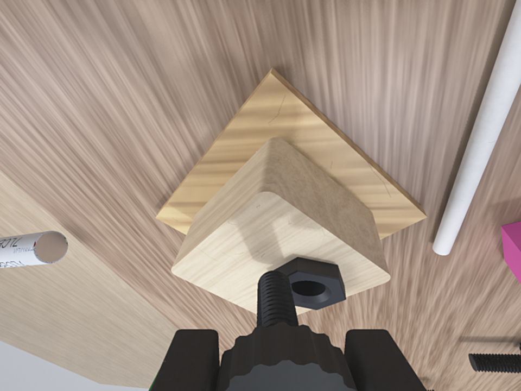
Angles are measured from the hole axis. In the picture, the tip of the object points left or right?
left

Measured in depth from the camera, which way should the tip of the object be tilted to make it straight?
Toward the camera

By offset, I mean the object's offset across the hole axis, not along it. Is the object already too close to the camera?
Yes

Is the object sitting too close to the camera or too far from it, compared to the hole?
Too close

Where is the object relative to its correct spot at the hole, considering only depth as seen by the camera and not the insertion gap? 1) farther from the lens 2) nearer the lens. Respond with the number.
2

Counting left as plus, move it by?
-12.5 mm
